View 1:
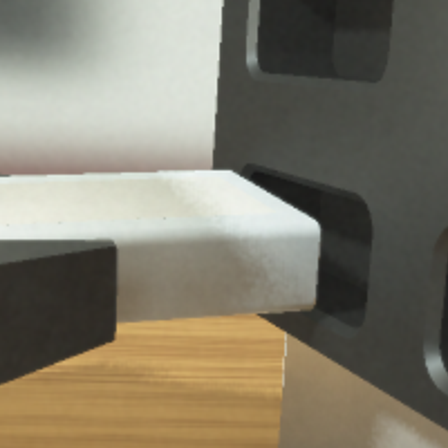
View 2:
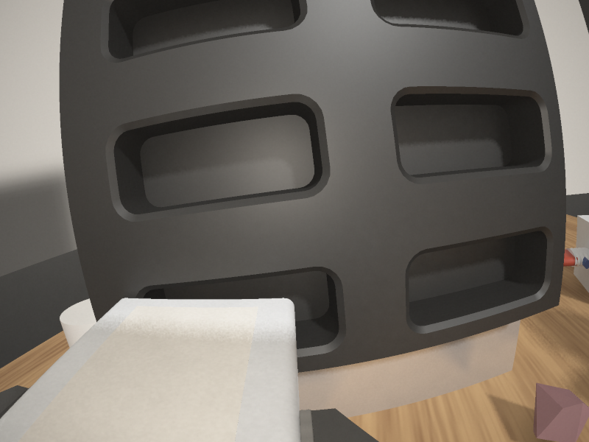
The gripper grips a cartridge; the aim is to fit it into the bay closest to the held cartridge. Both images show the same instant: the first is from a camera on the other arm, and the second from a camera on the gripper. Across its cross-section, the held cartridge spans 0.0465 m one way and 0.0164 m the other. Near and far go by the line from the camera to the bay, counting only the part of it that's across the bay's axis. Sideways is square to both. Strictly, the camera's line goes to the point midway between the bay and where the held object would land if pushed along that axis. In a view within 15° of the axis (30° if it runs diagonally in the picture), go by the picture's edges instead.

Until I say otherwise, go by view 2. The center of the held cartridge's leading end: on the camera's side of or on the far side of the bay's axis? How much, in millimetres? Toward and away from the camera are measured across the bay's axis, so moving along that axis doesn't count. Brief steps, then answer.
View 2: leading end at [204, 327], bay at [237, 322]
View 1: leading end at [267, 233], bay at [293, 242]
Let g be the gap along the axis, d the offset away from view 2's camera, and s the offset to the right in view 2
s ≈ -7.7 mm
In view 2 it looks 3.5 mm out along the axis: 0.45 g + 0.89 d + 0.09 s = 3.5
In view 1 it looks 4.8 mm out along the axis: 0.89 g + 0.29 d - 0.35 s = 4.8
Solving: g = 1.0 mm, d = 4.2 mm
=> Far side, 4.2 mm
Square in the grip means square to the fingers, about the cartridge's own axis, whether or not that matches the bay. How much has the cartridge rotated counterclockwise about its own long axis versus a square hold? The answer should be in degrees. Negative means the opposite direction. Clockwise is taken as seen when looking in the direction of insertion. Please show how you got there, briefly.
Across its leading end, its midline runs from [126, 324] to [293, 326]
Square in the fingers, that would run from [127, 326] to [292, 323]
So it's rolled about 2° clockwise
=> -2
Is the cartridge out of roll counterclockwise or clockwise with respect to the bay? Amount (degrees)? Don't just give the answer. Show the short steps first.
Across its leading end, its midline runs from [126, 324] to [293, 326]
Matched to the bay, that would run from [128, 330] to [292, 319]
So it's rolled about 5° clockwise
=> Clockwise, 5°
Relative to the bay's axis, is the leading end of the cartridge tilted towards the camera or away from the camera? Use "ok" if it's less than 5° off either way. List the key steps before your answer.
If it were straight, the cartridge would be seen about 30° from end-on
It's seen about 33° from end-on
Its tail end leans 33 - 30 = 3° away from the camera, so its leading end points towards the camera
=> ok
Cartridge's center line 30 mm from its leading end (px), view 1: [118, 240]
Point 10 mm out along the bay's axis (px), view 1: [244, 242]
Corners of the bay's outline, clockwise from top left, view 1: [241, 168], [369, 207], [358, 335], [234, 269]
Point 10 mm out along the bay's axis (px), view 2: [232, 341]
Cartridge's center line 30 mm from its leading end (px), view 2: [168, 405]
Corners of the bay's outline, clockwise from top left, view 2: [136, 292], [334, 270], [341, 345], [156, 362]
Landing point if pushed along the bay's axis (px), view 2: [204, 325]
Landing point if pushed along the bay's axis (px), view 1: [273, 233]
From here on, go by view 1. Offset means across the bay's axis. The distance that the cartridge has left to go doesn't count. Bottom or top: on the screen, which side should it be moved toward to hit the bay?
bottom
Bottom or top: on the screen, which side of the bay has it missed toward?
top
